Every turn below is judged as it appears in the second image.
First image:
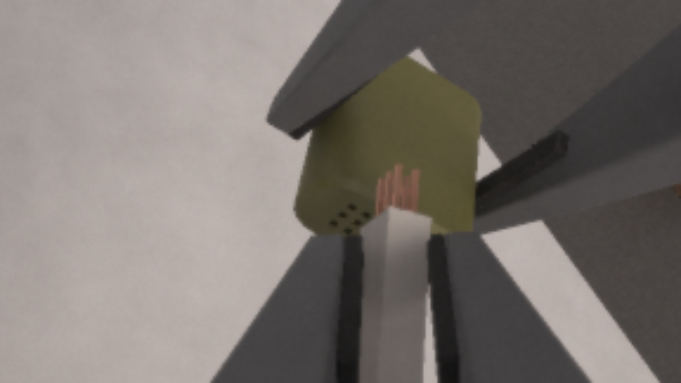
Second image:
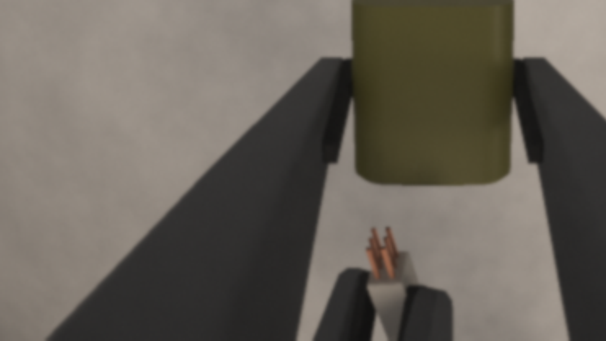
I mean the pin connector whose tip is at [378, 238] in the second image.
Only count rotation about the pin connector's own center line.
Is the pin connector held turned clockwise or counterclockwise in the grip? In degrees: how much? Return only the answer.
counterclockwise, 28°
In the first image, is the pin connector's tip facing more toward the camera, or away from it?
away
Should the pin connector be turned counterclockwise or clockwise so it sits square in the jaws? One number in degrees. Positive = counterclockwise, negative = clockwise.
-28
